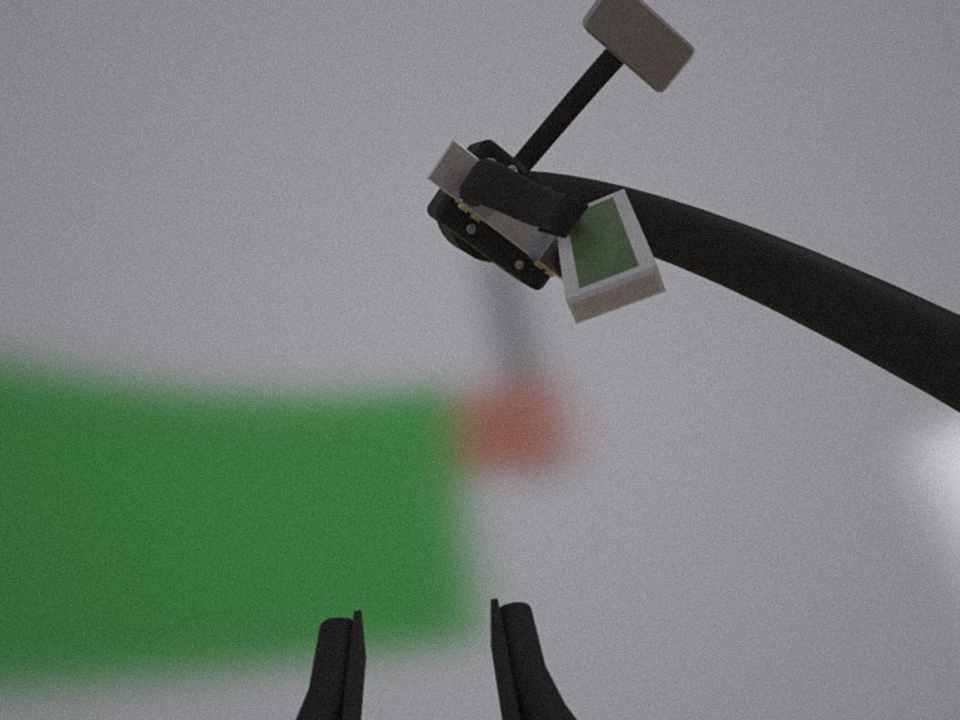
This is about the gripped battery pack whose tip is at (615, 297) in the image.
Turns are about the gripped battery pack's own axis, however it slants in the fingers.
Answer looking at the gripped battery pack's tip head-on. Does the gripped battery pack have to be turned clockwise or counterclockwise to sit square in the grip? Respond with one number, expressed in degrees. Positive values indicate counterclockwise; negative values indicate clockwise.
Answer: 27
